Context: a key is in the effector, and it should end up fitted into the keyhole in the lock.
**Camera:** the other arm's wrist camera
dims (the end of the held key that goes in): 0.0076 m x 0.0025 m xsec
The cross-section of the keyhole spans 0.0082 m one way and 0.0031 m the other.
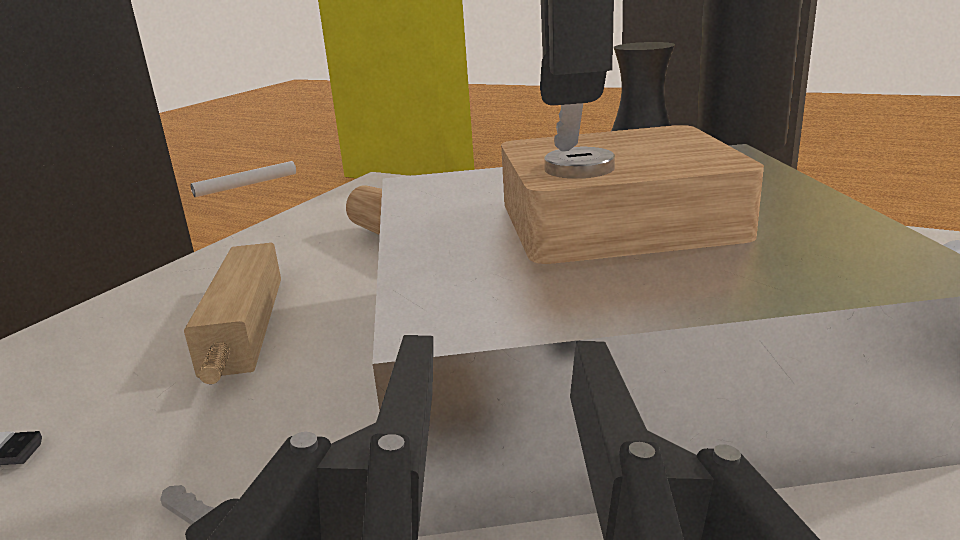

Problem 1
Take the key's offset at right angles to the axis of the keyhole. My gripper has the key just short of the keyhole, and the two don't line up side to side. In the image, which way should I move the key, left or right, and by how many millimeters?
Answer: Right, 5 mm
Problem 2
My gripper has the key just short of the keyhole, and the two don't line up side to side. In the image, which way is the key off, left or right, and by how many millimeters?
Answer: Left, 5 mm
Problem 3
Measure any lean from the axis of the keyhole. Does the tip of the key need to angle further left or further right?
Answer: Further right
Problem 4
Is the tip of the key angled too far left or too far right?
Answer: Too far left
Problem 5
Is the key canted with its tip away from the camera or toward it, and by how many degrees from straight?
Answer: Tip away from the camera, 34°
